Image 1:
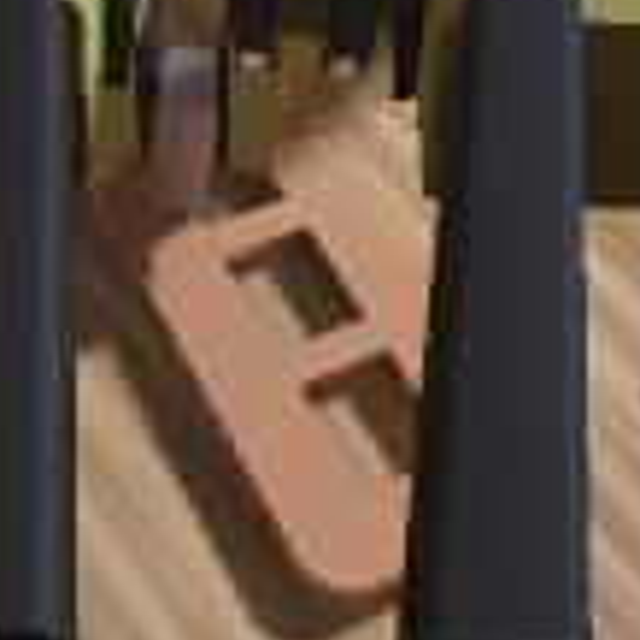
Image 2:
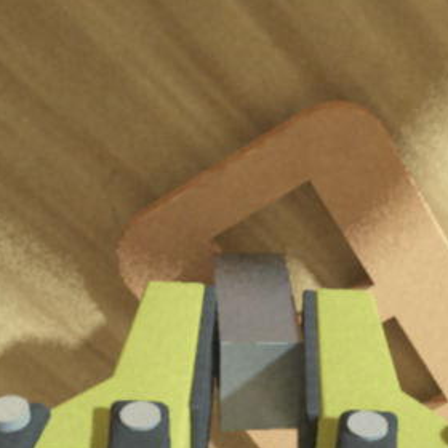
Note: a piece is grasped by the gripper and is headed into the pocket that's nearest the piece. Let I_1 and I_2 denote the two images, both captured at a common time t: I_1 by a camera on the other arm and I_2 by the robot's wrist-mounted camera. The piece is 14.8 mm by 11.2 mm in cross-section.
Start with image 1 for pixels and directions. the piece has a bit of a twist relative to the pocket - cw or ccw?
cw
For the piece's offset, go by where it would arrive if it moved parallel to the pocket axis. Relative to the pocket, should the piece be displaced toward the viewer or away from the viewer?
Away from the viewer
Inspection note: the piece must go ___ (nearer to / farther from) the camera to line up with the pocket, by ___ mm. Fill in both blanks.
Farther from, 4.4 mm
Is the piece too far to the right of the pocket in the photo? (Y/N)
N
